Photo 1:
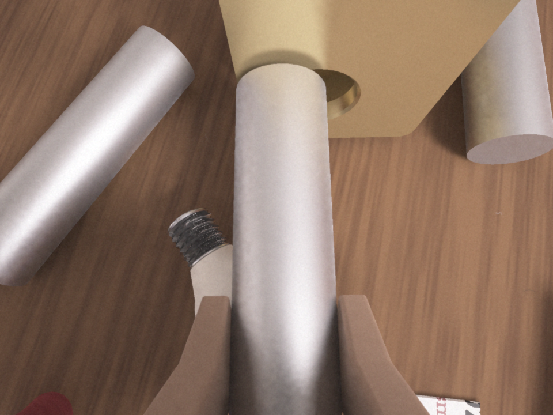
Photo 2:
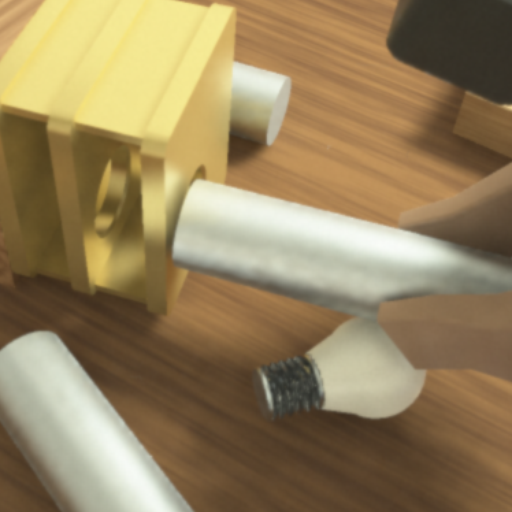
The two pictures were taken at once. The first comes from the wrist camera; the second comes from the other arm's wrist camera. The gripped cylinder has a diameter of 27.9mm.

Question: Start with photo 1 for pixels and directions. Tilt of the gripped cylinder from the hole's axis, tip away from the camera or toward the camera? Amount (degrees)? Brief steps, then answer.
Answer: If it were straight, the gripped cylinder would be seen about 57° from end-on
It's seen about 57° from end-on
Its back end leans 57 - 57 = 0°
Answer: 0 degrees

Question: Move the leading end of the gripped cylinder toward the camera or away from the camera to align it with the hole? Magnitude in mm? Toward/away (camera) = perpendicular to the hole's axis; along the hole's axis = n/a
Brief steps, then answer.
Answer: Photo 1: tip at (280, 93), hole at (312, 99)
Photo 2: tip at (187, 223), hole at (191, 212)
Let g be the gap along the axis, d the offset away from photo 1's camera, and s the offset to the right in photo 1
s ≈ -10.3 mm
In photo 1 it looks -2.6 mm out along the axis: 0.85 g + 0.53 d + 0.03 s = -2.6
In photo 2 it looks 3.6 mm across the axis (down is positive): 0.58 d - 0.81 s = 3.6
Solving: g = 2.4 mm, d = -8.2 mm
Answer: Away, 8.2 mm

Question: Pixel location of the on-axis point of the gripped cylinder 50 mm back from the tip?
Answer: (283, 253)

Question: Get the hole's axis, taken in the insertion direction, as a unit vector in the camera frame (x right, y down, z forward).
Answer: [-0.01, -0.97, 0.24]

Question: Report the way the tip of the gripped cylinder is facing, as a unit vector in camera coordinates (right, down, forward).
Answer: [-0.01, -0.97, 0.24]

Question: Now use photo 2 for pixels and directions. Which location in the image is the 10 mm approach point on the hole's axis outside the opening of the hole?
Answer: (220, 219)

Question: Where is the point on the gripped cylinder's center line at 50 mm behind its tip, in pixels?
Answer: (347, 265)

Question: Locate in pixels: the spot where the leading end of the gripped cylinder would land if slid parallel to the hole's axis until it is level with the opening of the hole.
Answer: (180, 221)

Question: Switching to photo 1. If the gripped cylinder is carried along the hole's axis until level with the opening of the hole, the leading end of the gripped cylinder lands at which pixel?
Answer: (280, 86)
